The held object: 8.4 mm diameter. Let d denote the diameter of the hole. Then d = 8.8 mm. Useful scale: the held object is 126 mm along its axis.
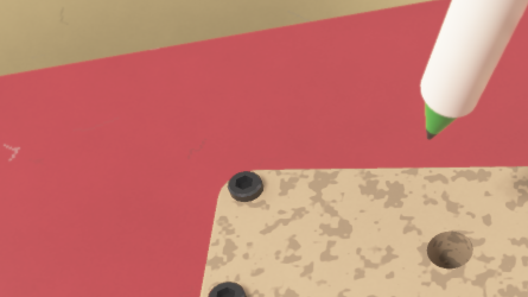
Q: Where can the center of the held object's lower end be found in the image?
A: (429,137)
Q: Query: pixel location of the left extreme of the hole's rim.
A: (426,251)
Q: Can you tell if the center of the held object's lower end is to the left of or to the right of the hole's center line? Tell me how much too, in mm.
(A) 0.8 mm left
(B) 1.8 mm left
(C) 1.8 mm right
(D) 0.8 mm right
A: B
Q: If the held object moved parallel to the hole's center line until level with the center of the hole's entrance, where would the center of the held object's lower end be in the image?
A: (440,254)
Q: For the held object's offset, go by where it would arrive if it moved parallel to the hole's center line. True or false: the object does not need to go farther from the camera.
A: False
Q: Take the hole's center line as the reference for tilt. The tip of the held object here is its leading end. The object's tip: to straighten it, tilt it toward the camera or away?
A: Toward, by 15°.
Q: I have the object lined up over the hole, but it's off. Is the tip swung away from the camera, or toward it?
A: Away from the camera.
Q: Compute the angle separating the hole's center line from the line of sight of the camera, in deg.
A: 36°
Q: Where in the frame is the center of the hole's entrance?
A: (450,249)
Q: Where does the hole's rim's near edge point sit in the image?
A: (451,268)
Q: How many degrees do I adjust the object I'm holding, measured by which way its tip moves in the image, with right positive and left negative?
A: 15°
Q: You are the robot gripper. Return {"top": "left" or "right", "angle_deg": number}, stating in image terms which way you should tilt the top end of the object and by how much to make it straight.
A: {"top": "left", "angle_deg": 15}
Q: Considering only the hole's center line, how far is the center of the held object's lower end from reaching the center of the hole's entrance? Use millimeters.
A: 31.9 mm
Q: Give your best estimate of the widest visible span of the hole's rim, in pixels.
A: 46 px
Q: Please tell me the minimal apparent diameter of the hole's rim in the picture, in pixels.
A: 37 px
